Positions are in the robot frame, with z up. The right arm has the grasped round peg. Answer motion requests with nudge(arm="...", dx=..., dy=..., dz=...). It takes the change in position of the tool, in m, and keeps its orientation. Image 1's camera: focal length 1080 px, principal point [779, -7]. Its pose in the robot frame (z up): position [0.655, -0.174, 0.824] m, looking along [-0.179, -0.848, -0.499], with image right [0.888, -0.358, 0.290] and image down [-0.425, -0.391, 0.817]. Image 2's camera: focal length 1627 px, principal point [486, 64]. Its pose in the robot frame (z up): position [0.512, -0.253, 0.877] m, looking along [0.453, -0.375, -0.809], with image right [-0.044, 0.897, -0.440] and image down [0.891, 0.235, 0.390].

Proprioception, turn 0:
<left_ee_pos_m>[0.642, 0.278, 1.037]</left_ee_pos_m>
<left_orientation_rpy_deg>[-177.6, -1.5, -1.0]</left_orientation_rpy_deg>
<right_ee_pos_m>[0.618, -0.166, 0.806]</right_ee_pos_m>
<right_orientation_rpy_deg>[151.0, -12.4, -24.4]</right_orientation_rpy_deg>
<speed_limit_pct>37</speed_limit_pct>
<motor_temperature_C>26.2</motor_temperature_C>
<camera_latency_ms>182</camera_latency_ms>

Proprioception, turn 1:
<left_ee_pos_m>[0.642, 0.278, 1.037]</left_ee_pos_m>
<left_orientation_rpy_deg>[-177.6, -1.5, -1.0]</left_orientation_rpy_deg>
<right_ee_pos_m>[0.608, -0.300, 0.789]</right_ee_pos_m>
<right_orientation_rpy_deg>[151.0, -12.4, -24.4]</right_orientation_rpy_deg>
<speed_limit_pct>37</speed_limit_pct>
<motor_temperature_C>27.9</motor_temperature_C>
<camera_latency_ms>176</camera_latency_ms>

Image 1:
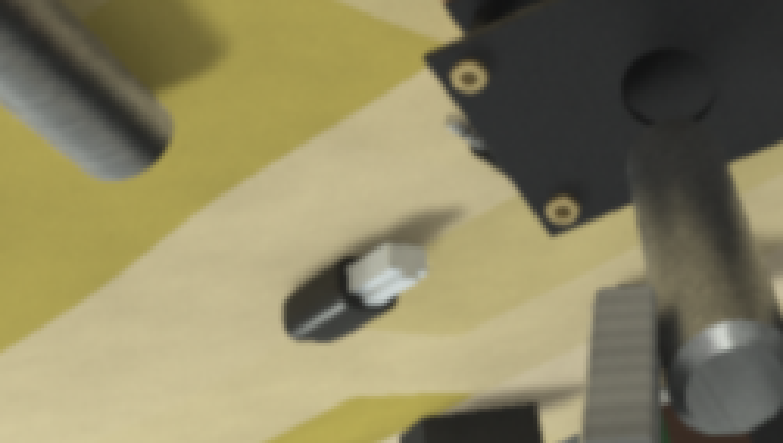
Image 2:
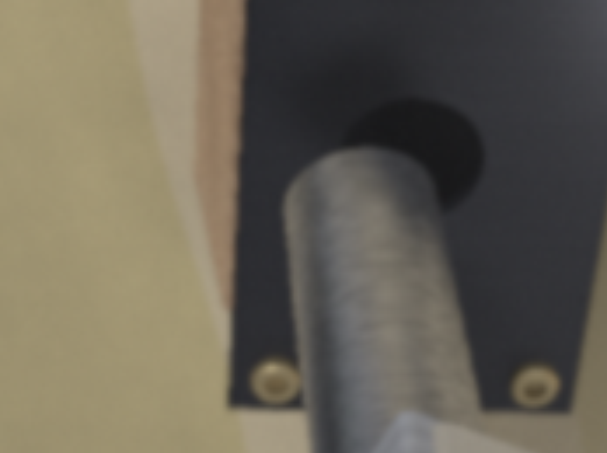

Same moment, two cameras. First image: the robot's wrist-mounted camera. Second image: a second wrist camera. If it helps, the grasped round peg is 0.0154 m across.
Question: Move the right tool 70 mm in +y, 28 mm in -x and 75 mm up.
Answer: nudge(arm="right", dx=-0.028, dy=0.070, dz=0.075)
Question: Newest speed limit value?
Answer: 37%
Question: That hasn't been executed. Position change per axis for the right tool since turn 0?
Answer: [-0.010, -0.134, -0.017]
